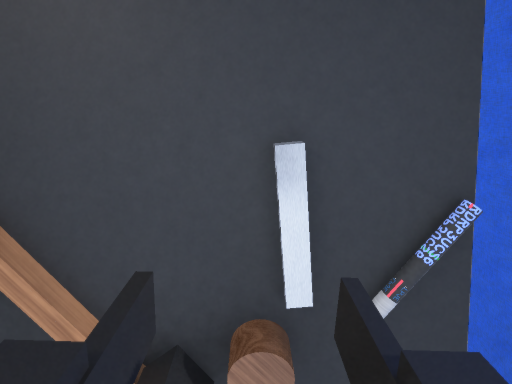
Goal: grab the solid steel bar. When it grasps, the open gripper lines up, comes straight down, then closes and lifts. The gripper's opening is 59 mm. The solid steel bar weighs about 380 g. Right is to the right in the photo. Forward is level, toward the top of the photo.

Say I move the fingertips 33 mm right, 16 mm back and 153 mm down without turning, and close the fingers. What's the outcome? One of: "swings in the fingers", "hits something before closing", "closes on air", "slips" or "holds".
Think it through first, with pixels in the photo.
Open fingertips: [255, 207] and [328, 209]
Their height above the table: 4 mm
Way in: clear.
The fingers overlap it by 12 mm from their tips.
Width at the pads: 24 mm
Once gripped, the pads press on it head-on.
Weight: about 380 g
Center of mass: [293, 227], 15 mm horizontally from the middle of where it's gripped
The pads can hold that.
Answer: holds

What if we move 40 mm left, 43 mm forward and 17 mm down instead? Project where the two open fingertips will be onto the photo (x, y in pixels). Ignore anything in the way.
[41, 160] and [215, 167]

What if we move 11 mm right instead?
[189, 301] and [370, 307]
